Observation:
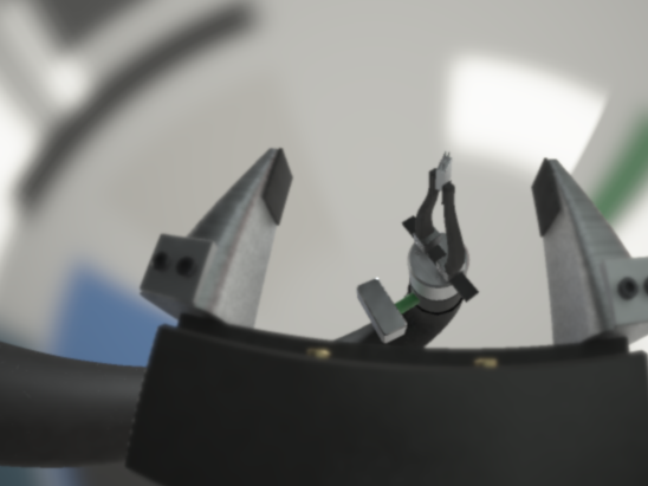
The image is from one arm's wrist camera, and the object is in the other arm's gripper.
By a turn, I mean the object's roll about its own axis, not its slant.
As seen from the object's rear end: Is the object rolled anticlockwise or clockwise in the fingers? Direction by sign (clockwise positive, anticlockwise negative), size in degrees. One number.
30

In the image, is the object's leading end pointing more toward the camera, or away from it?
toward
